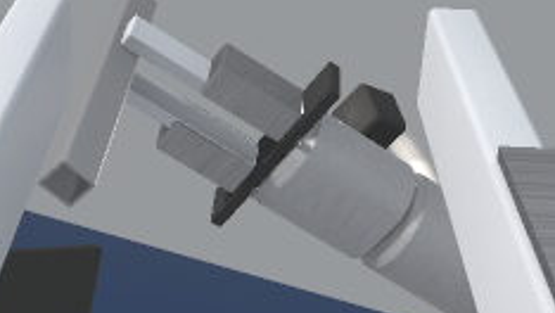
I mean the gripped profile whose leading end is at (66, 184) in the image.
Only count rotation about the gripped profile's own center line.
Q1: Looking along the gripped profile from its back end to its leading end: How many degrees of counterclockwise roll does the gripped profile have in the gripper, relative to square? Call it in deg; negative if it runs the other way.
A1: 9
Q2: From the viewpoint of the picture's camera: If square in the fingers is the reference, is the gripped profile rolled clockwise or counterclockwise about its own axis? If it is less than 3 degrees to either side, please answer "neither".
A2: clockwise
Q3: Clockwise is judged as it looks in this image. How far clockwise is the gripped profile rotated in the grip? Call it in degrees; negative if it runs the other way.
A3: 9
